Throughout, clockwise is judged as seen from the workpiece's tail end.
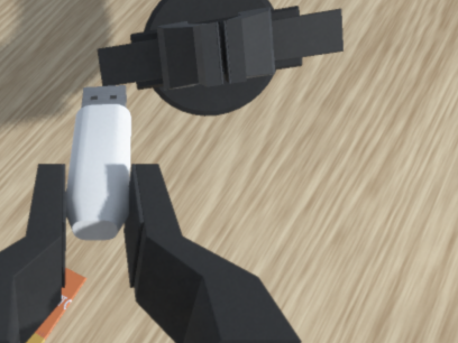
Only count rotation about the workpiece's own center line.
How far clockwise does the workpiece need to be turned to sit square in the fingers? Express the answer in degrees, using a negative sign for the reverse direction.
8
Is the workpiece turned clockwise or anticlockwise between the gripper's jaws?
Anticlockwise
